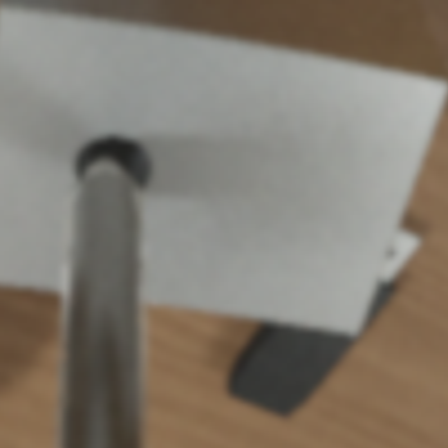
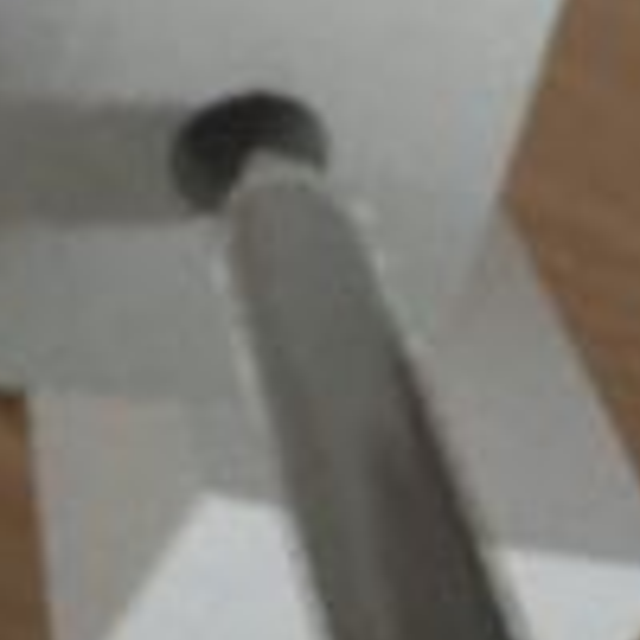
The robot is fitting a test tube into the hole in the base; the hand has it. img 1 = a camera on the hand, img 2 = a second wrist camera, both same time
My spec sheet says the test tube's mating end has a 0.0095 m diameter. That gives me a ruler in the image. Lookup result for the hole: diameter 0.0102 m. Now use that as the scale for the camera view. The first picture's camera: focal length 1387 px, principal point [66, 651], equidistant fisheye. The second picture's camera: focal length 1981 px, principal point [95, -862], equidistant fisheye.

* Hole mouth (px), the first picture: [113, 168]
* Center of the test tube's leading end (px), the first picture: [105, 165]
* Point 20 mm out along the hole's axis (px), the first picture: [113, 259]
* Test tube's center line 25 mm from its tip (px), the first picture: [104, 282]
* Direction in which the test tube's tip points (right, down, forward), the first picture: [0.03, -0.80, 0.60]
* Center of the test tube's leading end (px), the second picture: [265, 164]
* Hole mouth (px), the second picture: [250, 157]
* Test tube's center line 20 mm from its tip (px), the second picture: [327, 355]
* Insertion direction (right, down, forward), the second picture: [-0.09, -0.07, 0.99]
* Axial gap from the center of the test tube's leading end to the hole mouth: 0 mm
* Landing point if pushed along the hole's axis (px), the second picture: [265, 163]
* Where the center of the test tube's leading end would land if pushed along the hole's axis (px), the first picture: [105, 165]

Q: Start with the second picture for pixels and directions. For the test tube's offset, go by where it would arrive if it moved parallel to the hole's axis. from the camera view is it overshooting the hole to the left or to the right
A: to the right

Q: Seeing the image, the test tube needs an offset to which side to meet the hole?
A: The left

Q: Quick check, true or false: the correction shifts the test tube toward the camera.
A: True

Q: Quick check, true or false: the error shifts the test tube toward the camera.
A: False
